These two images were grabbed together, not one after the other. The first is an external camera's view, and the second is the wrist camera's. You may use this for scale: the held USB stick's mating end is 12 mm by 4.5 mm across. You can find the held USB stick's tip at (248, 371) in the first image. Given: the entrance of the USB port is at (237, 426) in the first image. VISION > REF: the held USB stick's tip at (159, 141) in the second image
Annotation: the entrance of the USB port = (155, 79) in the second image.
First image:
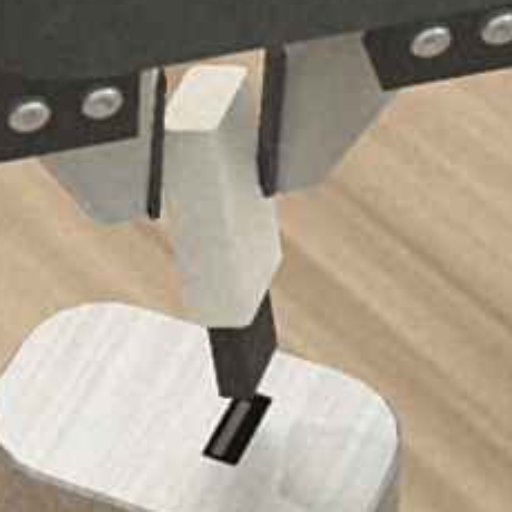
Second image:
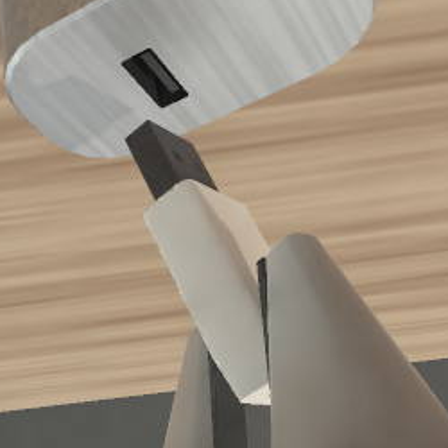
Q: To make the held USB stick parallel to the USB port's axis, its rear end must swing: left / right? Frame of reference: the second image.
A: left
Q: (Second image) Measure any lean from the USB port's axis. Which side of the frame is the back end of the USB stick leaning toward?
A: Right
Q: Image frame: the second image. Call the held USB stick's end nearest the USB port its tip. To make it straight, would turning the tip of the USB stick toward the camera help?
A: No
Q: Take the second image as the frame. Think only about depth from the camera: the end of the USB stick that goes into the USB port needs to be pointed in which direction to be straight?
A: Away from the camera
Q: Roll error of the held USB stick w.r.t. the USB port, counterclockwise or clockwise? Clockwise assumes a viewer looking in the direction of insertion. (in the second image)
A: counterclockwise
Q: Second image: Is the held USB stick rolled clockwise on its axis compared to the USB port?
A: no
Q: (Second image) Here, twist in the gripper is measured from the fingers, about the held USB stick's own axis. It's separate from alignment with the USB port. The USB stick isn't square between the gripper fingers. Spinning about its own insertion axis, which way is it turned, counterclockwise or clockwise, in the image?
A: clockwise
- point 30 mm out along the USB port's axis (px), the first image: (236, 263)
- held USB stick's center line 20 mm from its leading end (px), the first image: (226, 236)
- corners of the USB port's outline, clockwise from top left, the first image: (238, 386), (274, 398), (236, 467), (199, 455)
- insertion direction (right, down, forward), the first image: [0.05, 0.73, 0.69]
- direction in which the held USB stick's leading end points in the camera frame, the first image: [0.17, 0.86, 0.48]
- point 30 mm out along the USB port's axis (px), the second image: (185, 255)
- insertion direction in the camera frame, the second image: [-0.09, -0.86, 0.50]
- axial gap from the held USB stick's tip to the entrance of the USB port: 0.0103 m
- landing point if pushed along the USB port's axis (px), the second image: (150, 85)
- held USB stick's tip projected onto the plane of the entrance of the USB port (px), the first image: (248, 426)
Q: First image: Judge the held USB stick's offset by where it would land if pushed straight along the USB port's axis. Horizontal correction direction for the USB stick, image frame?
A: left
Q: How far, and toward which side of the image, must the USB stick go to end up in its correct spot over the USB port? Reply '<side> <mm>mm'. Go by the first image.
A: left 1.4mm
